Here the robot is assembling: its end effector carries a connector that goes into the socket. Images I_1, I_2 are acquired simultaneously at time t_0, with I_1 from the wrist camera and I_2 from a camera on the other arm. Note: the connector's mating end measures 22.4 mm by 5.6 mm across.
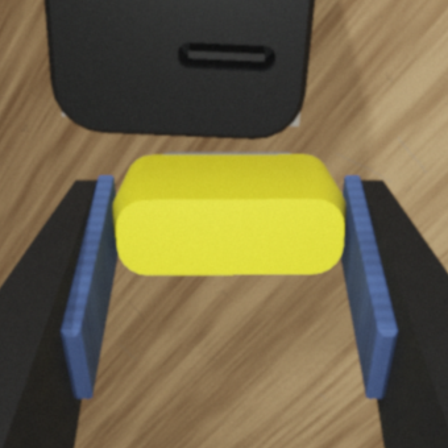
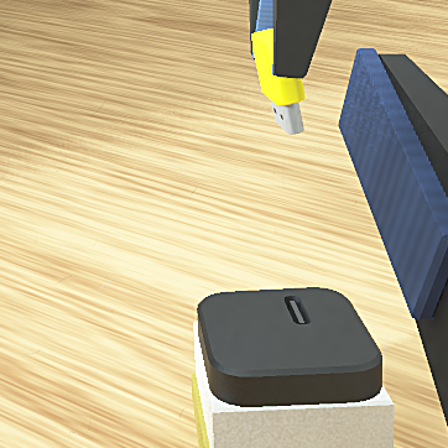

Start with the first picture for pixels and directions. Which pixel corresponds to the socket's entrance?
[226, 57]
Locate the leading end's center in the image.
[226, 169]
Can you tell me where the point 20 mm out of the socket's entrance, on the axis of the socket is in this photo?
[226, 83]
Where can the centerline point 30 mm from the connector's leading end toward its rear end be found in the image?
[230, 232]
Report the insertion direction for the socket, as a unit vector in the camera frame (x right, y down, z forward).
[0.00, -0.51, 0.86]
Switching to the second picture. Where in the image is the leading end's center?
[289, 126]
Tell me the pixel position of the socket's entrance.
[297, 309]
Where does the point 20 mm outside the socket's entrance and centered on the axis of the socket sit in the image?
[296, 257]
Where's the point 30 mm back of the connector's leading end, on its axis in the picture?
[271, 40]
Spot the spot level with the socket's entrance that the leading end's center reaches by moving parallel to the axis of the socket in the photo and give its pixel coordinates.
[292, 309]
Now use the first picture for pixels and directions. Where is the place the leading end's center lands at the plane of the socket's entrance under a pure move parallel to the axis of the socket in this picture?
[227, 49]
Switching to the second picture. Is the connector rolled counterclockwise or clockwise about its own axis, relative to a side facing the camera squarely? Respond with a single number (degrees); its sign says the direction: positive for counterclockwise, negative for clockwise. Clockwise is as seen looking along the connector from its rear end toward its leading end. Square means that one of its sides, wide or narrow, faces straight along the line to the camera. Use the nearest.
+11
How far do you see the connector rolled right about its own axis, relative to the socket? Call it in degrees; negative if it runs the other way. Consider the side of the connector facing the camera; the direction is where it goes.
+3
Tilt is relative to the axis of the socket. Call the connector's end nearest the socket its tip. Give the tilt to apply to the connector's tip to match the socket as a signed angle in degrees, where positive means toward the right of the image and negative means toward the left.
-10°
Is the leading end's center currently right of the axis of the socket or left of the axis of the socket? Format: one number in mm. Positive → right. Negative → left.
-1.7
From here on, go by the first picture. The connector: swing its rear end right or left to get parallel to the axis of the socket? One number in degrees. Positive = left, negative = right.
+1
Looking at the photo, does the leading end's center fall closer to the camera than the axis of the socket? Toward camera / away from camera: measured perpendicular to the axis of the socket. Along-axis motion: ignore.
Yes
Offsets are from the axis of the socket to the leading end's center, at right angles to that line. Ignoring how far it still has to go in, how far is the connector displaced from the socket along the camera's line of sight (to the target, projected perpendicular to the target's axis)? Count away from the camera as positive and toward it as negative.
-1.7 mm
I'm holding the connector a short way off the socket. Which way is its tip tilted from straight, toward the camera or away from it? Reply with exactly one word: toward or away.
away
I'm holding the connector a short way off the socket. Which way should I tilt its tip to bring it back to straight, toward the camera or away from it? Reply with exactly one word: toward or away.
toward
